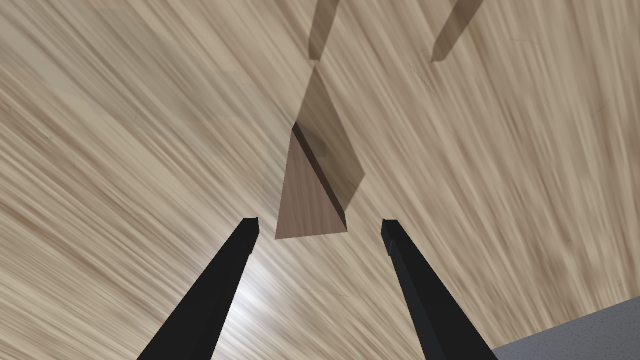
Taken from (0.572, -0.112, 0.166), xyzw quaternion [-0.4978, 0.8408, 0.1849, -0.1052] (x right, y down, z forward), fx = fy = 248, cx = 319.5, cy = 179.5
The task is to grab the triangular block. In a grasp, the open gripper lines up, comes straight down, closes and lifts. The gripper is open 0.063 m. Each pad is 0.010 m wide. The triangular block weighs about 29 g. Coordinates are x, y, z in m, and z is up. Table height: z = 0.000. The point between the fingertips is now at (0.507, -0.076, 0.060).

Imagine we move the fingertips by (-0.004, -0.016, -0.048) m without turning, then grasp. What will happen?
A finger hits the triangular block on the way in.

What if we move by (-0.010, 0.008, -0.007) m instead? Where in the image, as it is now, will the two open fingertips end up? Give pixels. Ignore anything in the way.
(259, 236) and (371, 237)

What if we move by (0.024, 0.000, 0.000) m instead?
(230, 188) and (361, 189)

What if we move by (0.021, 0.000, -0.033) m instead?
(251, 167) and (356, 168)
